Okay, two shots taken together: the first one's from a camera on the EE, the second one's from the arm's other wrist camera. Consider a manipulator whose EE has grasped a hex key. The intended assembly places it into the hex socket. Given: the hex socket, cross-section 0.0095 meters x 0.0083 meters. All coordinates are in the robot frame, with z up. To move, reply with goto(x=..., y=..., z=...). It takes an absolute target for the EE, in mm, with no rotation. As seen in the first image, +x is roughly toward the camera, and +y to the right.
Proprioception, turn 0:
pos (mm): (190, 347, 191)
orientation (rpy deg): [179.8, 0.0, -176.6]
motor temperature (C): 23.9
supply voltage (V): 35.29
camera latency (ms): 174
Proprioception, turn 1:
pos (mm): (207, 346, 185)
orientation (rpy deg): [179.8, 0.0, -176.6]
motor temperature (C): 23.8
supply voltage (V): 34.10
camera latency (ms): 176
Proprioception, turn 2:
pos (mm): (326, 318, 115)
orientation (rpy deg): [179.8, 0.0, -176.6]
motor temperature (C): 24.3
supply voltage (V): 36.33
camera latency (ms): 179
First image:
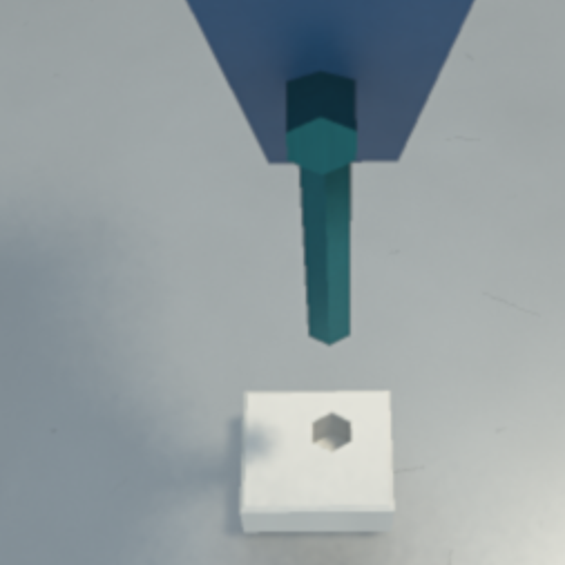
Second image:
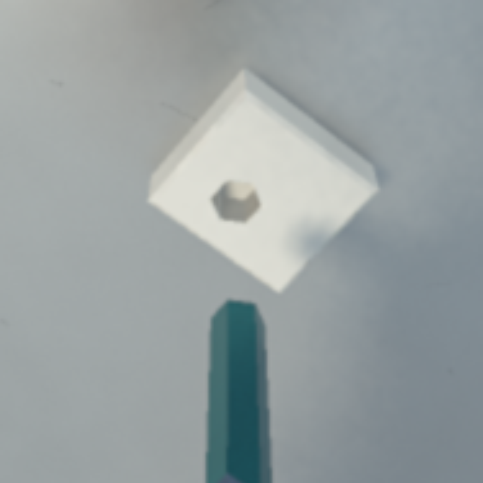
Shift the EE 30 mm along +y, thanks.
goto(x=326, y=348, z=115)

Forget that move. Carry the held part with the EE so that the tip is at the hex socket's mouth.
goto(x=326, y=318, z=74)
